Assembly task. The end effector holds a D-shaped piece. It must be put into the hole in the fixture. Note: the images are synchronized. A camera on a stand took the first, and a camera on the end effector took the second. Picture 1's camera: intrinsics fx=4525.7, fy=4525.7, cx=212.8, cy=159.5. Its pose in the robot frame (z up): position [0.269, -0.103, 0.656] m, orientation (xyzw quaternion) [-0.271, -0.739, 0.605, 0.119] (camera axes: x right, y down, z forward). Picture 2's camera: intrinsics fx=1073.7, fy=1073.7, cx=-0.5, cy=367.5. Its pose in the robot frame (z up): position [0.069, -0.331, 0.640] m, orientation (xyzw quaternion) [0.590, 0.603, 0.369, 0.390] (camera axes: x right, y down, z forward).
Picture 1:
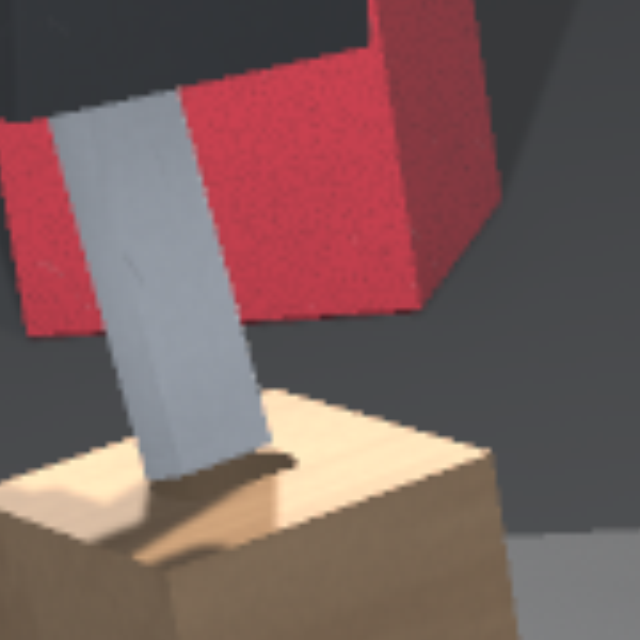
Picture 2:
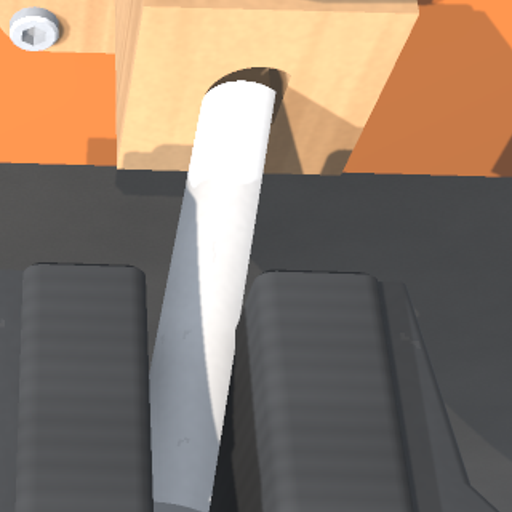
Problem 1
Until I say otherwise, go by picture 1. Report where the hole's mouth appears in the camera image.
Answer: [223, 474]
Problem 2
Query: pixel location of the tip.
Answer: [209, 459]
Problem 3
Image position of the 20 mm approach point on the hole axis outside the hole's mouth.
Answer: [168, 132]
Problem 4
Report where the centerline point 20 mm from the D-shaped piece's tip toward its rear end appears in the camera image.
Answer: [116, 116]
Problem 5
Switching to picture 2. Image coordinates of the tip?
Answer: [243, 109]
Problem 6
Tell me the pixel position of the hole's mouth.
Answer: [252, 99]
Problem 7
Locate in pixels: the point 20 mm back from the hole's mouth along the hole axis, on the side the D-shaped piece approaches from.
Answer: [268, 299]
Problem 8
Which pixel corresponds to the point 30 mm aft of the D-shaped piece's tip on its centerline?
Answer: [190, 418]
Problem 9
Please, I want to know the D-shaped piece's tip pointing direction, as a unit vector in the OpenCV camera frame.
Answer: [0.23, -0.88, 0.41]
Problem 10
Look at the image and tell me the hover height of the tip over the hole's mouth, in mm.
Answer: 0.9 mm
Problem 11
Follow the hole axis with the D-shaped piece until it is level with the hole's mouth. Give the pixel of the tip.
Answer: [243, 102]
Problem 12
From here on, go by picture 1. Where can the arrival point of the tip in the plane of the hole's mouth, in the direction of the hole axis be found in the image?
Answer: [211, 474]
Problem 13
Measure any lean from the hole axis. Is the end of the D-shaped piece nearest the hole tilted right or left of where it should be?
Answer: right
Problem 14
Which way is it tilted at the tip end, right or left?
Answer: right
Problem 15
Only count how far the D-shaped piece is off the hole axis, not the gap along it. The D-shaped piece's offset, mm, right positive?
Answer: -0.7 mm
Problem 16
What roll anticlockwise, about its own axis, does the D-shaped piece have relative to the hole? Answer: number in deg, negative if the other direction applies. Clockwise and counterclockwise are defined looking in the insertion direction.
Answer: 0.0
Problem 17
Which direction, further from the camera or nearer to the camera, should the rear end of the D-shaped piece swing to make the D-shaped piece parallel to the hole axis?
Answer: nearer
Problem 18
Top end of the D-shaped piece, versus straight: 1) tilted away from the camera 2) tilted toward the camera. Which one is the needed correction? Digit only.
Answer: 2
